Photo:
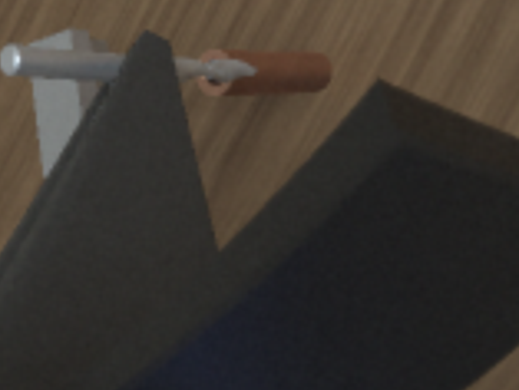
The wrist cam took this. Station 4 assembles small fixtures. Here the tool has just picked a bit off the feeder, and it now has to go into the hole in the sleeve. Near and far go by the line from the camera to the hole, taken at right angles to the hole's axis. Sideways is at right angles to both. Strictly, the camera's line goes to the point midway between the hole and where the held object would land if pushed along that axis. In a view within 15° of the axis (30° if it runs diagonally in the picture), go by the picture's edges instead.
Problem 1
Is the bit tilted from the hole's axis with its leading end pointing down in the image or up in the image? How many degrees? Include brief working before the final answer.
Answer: Leading end at [246, 71]
50 mm back along its center line: [60, 64]
If it were straight, that would be at [61, 62]
The difference has a component of 2.3 px down in the image
At about 5.53 px/mm, that's 2.3 / 5.53 = 0.4 mm
Its back end leans asin(0.4 / 50) = 0° that way
=> 0 degrees

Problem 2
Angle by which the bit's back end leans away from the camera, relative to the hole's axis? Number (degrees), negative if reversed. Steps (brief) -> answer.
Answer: Leading end at [246, 71]
50 mm back along its center line: [60, 64]
If it were straight, that would be at [61, 62]
The difference has a component of 1.4 px away from the camera
At about 3.63 px/mm, that's 1.4 / 3.63 = 0.4 mm
Its back end leans asin(0.4 / 50) = 0° that way
=> 0

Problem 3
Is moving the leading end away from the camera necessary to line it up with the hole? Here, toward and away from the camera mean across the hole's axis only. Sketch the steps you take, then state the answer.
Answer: Leading end at [246, 71], hole at [214, 72]
Gap along the axis ≈ 0.2 mm
Pushed straight in, it lands at [246, 71]
Its miss has a component of 32.6 px towards the camera
Scale that way ≈ 3.53 px/mm
Offset = 32.6 / 3.53 = 9.2 mm
=> Yes

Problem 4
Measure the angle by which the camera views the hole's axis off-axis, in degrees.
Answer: 41

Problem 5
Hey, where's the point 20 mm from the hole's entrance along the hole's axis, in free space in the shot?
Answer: [149, 70]
